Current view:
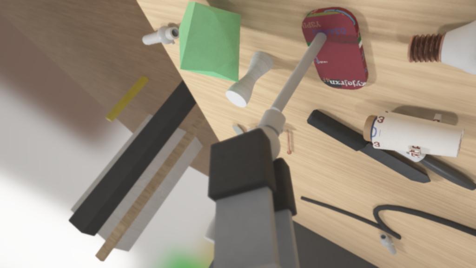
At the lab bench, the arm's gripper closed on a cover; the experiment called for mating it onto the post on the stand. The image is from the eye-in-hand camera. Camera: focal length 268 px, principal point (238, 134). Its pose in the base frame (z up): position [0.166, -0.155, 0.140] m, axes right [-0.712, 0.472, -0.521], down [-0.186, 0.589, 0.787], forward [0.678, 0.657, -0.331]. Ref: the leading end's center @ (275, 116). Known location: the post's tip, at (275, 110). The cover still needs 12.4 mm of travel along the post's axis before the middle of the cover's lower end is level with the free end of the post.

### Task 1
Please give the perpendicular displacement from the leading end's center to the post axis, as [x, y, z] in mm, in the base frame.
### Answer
[13.3, 13.0, 0.0]
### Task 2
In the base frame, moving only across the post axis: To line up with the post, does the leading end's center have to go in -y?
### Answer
No
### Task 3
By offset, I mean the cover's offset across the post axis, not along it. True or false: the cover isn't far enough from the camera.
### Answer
True
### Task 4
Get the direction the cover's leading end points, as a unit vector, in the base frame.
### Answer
[0.15, 0.04, -0.99]
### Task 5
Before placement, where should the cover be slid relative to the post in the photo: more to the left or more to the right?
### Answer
It should be slid more to the left.
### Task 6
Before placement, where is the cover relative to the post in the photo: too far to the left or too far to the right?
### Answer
It's too far to the right.
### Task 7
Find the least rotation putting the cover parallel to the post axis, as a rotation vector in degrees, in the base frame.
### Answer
[-2, 9, 0]
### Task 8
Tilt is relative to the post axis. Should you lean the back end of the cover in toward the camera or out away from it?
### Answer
away
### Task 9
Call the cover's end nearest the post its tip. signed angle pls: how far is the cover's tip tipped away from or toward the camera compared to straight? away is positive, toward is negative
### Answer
+7°
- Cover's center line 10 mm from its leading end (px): (267, 132)
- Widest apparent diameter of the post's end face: 12 px
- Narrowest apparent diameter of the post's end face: 6 px
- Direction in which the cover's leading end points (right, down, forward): [0.42, -0.78, 0.45]
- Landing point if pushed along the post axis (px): (286, 97)
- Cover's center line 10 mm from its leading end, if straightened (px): (265, 132)
